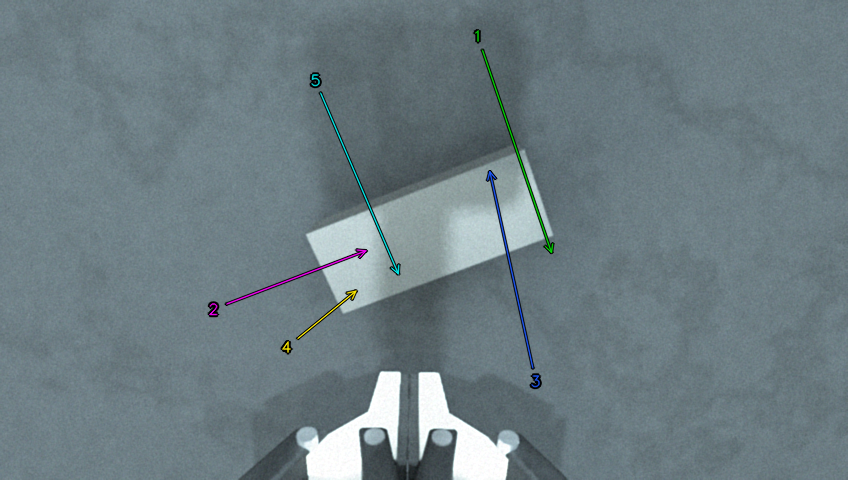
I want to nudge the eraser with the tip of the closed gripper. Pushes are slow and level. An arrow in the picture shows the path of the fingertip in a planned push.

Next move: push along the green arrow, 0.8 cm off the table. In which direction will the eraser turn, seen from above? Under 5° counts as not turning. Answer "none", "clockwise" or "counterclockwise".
clockwise
